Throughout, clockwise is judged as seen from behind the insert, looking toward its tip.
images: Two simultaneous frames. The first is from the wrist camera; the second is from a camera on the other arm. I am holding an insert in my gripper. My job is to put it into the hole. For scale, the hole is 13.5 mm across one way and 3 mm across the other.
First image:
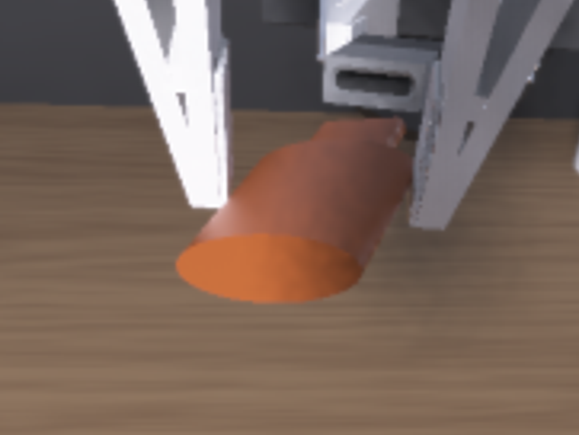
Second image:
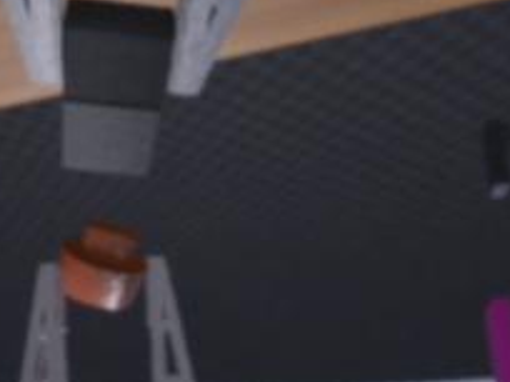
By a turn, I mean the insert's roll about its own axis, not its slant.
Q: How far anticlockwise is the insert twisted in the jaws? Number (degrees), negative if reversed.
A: 14
